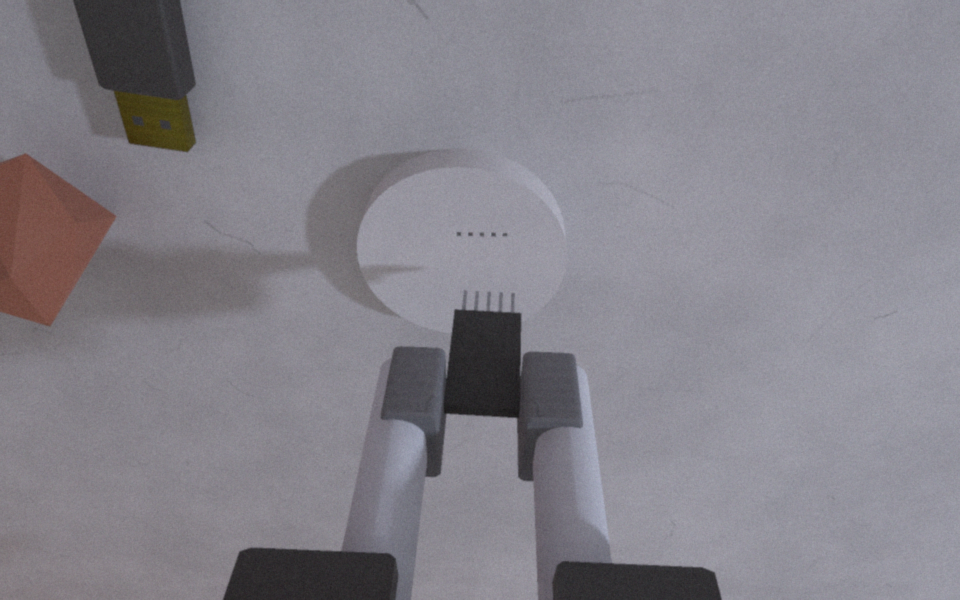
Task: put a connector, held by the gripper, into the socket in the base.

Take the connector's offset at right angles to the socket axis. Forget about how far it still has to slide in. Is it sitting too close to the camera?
No

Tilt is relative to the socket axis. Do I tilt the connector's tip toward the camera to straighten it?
No.

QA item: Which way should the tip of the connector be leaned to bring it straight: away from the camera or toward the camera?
The tip should be leaned 6° away from the camera.

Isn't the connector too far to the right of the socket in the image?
Yes
